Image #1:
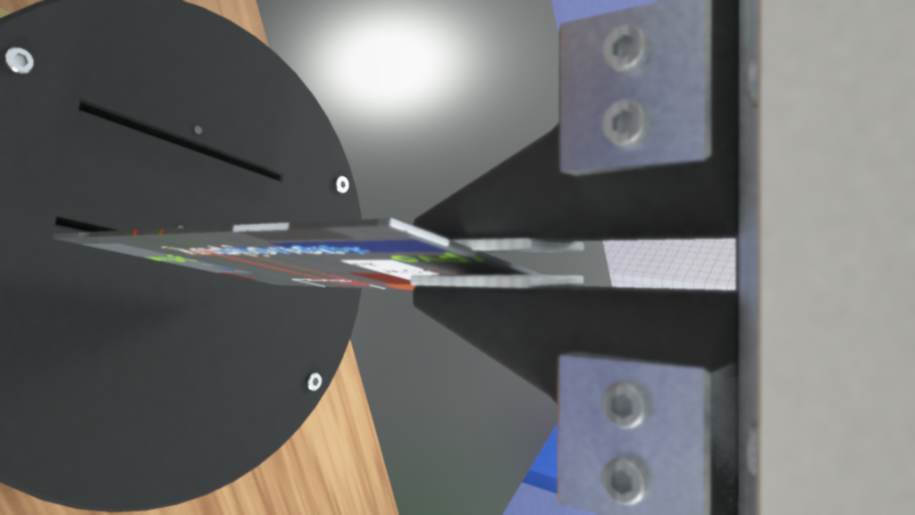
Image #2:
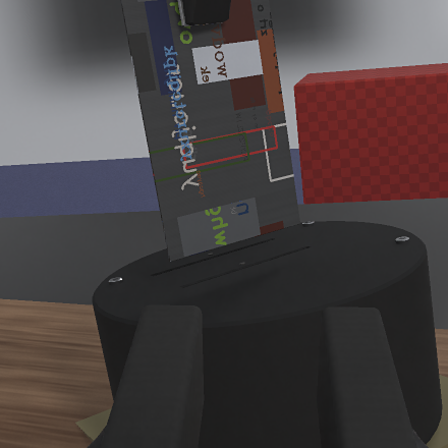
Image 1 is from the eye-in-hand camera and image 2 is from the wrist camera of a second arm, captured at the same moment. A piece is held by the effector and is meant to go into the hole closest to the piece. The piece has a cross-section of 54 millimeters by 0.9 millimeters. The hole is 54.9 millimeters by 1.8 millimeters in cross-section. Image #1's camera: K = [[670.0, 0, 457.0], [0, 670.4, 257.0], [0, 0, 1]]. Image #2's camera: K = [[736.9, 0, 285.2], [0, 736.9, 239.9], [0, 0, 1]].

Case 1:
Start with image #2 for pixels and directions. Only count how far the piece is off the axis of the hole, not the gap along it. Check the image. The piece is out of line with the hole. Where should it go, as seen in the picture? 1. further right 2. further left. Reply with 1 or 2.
1
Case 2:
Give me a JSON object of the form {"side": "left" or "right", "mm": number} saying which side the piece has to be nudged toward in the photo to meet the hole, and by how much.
{"side": "right", "mm": 2}
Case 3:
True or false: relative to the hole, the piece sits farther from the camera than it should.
False
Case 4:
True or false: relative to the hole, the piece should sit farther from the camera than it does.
True
